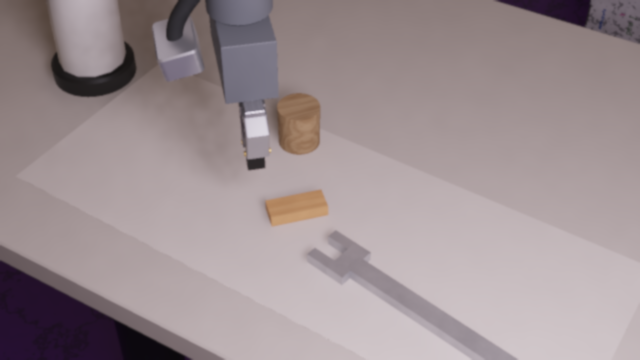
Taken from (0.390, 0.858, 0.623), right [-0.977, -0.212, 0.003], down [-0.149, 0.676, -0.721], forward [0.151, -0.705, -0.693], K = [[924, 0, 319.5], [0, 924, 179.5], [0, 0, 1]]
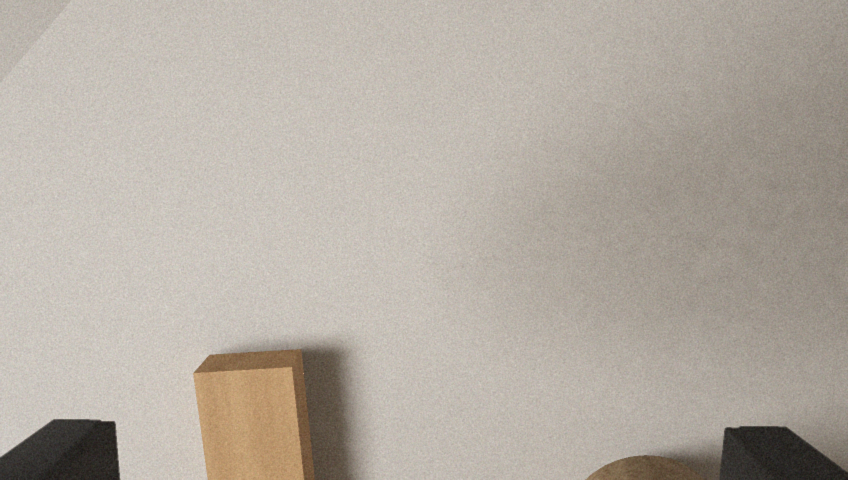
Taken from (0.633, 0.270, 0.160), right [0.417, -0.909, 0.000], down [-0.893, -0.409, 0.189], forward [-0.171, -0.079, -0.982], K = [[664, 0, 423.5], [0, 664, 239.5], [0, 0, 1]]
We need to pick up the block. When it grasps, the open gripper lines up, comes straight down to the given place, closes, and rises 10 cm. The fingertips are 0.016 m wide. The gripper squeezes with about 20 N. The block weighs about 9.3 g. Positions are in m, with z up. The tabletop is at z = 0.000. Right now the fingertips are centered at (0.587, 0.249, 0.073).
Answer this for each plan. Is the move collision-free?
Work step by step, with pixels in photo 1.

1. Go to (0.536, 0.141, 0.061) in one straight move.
Path of the gripper's tip: (247, 131) to (328, 78)
Height above the table: 0.073 m to 0.061 m
Nothing is in the way.
Answer: Yes
